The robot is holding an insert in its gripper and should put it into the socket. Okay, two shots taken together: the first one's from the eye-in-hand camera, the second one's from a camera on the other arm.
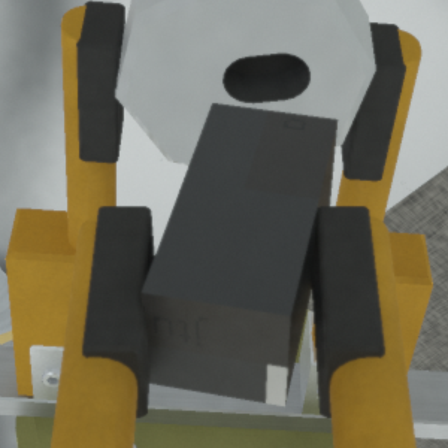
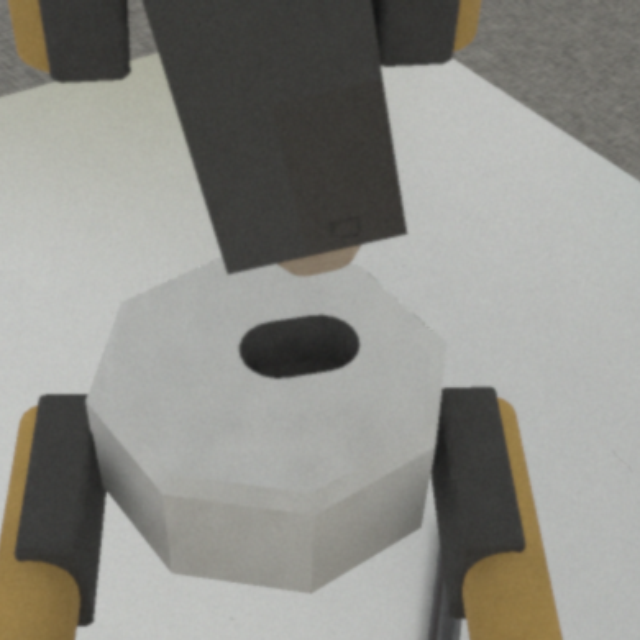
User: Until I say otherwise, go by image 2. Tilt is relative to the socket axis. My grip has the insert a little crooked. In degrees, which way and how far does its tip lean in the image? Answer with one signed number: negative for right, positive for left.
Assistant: -12°

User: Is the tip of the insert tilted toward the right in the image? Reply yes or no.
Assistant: yes

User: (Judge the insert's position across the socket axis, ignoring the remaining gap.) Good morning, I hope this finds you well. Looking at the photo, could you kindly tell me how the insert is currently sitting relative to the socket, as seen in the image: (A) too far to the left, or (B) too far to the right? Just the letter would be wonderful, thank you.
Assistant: B

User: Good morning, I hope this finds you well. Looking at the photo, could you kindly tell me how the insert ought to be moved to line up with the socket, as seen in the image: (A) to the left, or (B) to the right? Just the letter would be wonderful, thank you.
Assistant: A

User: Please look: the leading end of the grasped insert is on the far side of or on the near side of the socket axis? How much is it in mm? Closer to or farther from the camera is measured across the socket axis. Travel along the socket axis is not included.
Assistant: 0.8 mm to the far side

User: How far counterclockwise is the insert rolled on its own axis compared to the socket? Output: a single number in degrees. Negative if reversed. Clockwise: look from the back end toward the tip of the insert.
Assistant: -7

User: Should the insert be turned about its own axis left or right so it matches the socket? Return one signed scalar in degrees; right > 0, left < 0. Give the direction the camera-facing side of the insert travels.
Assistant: 7
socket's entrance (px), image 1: [266, 78]
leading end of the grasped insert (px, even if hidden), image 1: [282, 126]
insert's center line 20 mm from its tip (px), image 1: [255, 215]
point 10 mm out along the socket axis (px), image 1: [267, 120]
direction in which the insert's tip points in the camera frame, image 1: [0.20, -0.71, 0.68]
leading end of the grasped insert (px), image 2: [320, 258]
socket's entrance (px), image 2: [299, 345]
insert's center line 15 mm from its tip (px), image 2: [292, 138]
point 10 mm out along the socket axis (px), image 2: [301, 278]
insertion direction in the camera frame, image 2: [-0.01, 0.62, 0.79]
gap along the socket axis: 12.1 mm
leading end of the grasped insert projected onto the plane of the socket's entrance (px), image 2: [317, 341]
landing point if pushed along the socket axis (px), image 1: [279, 76]
